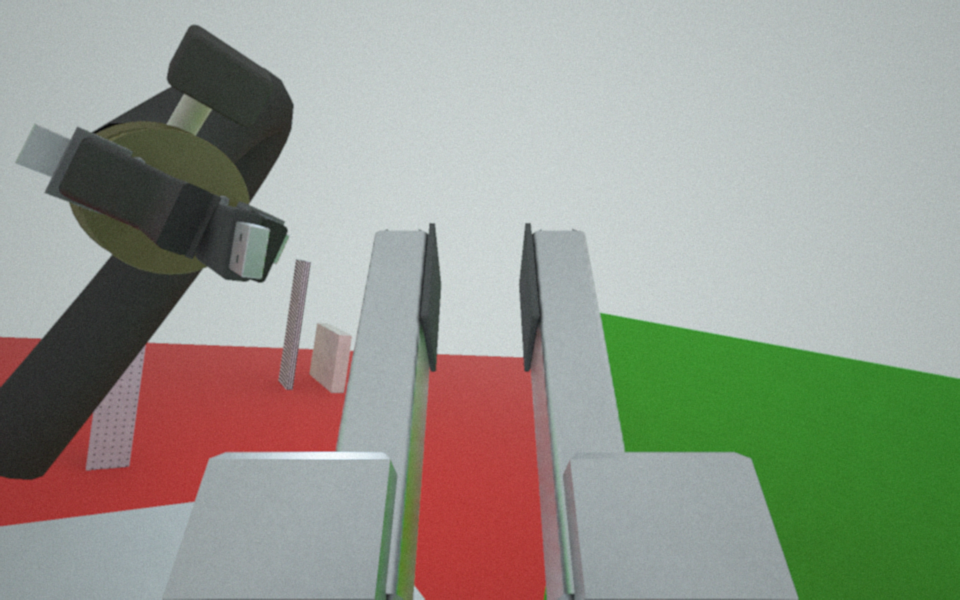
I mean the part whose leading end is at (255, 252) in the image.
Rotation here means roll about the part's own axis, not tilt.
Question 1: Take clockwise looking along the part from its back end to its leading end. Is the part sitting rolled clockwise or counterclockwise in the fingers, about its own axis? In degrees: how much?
Clockwise, 14.1 deg

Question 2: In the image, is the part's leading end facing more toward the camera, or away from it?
Toward

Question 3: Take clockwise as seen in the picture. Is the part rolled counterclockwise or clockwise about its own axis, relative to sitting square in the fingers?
Counterclockwise

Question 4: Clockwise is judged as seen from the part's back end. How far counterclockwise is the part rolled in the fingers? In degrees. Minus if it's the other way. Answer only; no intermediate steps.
-14.1

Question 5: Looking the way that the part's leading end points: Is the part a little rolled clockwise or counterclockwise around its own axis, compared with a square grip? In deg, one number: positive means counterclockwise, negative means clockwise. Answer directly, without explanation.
-14.1
